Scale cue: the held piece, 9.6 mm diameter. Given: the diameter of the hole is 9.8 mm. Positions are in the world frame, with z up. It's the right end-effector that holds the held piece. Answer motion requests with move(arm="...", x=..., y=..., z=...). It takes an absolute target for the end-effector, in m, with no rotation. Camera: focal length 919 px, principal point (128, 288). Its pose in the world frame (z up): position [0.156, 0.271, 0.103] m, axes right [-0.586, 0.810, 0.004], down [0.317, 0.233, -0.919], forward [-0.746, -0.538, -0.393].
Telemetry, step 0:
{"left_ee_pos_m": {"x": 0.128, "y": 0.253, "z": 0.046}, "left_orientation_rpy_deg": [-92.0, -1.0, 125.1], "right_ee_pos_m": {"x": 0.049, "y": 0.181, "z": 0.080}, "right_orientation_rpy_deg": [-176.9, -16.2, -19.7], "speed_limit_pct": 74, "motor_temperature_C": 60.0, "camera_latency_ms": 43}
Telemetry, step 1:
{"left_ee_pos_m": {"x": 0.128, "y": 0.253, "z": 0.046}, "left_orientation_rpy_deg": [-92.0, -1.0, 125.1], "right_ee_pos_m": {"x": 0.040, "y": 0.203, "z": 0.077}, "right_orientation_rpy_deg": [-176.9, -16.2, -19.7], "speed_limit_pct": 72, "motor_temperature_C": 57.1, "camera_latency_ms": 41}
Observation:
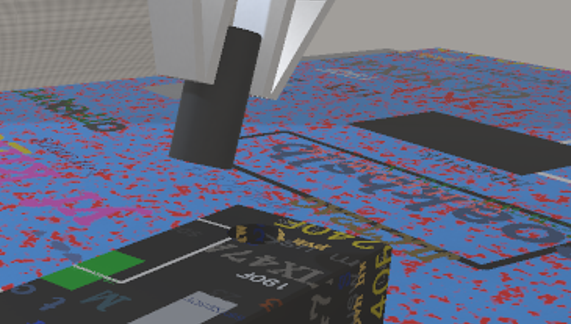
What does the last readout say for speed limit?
72%

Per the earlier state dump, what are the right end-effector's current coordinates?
{"x": 0.040, "y": 0.203, "z": 0.077}

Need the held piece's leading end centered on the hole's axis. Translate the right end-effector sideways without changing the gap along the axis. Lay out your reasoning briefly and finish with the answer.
Now at {"x": 0.040, "y": 0.203, "z": 0.077}
Move by {"x": -0.014, "y": 0.003, "z": 0.000}
x: 0.040 - 0.014 = 0.026
y: 0.203 + 0.003 = 0.206
z: 0.077 + 0.000 = 0.077
Answer: move(arm="right", x=0.026, y=0.206, z=0.077)
